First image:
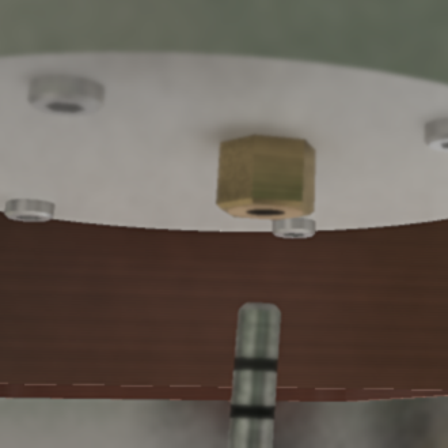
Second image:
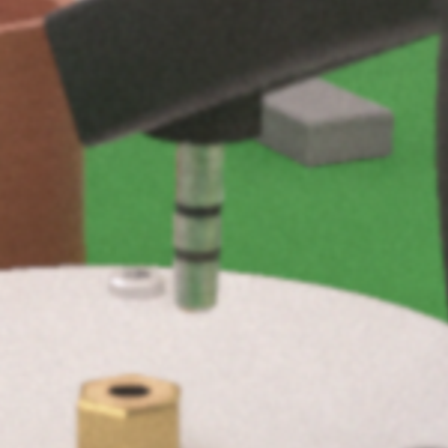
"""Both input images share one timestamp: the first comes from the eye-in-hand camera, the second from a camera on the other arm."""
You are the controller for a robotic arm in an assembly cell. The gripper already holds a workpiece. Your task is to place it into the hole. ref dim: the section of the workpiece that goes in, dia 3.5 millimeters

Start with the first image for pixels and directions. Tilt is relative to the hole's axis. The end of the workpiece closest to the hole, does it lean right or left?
It leans right.
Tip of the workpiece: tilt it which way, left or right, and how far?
1.6° to the left
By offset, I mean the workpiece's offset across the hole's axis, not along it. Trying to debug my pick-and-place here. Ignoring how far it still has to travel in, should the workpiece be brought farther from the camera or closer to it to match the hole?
Farther
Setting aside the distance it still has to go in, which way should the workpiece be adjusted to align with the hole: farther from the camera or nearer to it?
Farther
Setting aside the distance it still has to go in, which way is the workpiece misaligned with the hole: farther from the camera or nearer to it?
Nearer
